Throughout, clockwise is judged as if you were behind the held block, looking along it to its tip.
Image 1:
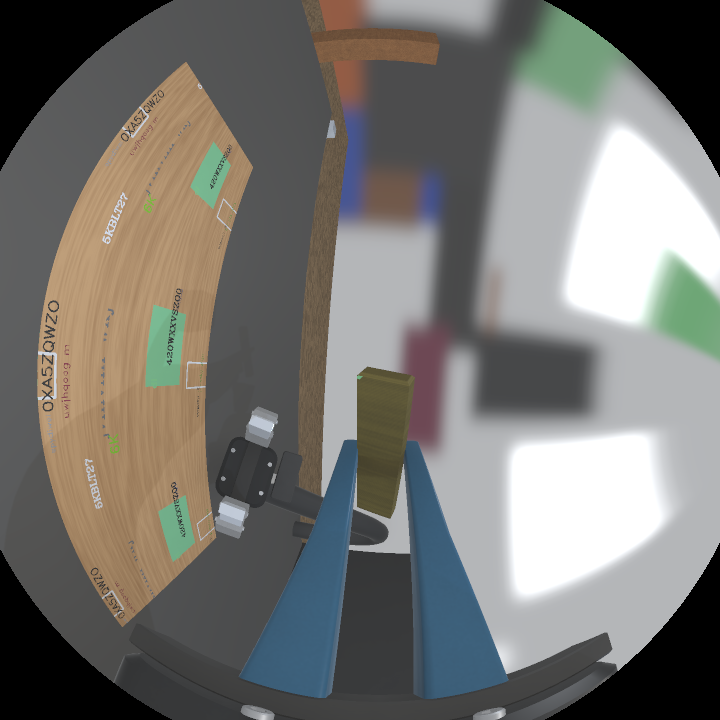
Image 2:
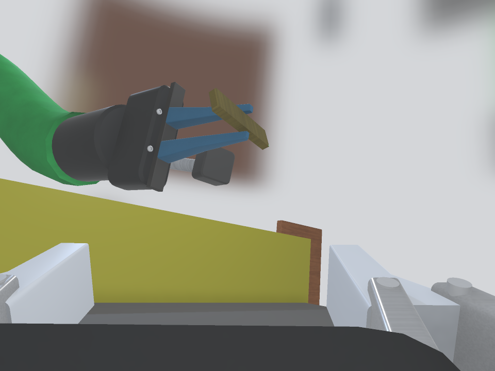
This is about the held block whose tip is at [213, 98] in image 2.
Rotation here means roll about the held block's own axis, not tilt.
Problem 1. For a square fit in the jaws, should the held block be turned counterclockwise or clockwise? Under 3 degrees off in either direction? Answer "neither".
counterclockwise

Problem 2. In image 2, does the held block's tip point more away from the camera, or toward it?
toward

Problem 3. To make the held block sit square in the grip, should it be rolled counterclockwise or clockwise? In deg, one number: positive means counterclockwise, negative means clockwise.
22
